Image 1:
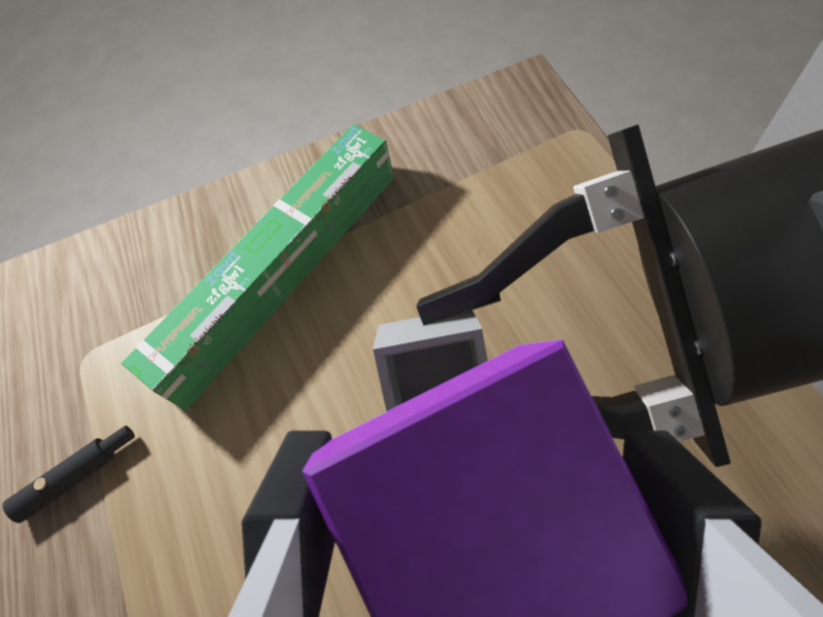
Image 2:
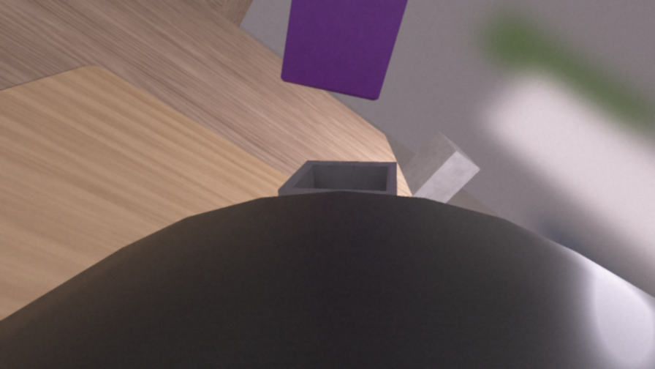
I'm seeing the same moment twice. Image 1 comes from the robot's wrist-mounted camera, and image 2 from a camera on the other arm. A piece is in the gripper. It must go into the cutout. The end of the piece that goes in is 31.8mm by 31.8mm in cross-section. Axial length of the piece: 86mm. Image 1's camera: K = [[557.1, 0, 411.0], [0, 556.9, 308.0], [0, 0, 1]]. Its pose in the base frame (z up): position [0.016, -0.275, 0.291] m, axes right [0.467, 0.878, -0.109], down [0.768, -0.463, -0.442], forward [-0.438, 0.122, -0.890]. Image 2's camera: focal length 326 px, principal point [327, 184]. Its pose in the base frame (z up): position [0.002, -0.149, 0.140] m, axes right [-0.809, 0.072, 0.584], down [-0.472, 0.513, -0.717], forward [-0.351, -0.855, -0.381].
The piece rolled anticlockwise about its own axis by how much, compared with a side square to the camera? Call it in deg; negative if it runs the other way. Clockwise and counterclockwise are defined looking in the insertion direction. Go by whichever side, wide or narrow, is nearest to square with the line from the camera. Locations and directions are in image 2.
5

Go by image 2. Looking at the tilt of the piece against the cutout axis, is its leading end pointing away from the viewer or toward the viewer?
away

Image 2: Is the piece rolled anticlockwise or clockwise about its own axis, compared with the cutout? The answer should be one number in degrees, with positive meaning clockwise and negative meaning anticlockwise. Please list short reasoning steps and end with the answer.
Across its leading end, its midline runs from [287, 72] to [366, 89]
Matched to the cutout, that would run from [289, 70] to [367, 91]
So it's rolled about 14° anticlockwise
Answer: -14

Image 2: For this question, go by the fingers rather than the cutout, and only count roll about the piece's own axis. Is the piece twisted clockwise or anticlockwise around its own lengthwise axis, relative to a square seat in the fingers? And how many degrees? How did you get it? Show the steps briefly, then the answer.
Across its leading end, its midline runs from [287, 72] to [366, 89]
Square in the fingers, that would run from [292, 69] to [365, 93]
So it's rolled about 26° anticlockwise
Answer: anticlockwise, 26°

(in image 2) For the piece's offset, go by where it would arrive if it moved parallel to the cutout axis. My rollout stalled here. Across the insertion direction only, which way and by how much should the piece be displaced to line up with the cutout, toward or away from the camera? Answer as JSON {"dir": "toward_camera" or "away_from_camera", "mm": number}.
{"dir": "toward_camera", "mm": 4.7}

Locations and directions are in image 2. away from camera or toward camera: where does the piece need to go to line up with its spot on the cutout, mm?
toward camera, 4.7 mm
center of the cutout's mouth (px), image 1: [437, 390]
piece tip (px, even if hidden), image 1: [434, 450]
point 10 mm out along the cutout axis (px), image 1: [438, 400]
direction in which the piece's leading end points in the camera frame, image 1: [-0.08, 0.10, 0.99]
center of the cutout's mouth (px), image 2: [344, 174]
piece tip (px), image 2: [327, 80]
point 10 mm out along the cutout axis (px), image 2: [343, 148]
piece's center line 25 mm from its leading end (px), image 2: [344, 3]
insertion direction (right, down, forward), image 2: [0.03, 0.95, 0.32]
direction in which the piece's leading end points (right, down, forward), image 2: [-0.22, 0.85, 0.48]
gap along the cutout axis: 33.8 mm
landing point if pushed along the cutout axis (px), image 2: [330, 171]
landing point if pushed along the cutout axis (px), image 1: [430, 408]

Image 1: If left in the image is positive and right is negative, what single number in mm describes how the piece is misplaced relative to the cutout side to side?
+3.2 mm

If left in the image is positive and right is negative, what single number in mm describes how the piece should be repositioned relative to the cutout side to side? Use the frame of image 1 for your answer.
-3.2 mm

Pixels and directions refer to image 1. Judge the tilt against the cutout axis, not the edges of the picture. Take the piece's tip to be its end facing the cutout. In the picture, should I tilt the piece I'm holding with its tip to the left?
No

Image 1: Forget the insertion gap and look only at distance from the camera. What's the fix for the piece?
Move it toward the camera.

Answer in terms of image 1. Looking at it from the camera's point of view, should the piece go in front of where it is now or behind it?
front
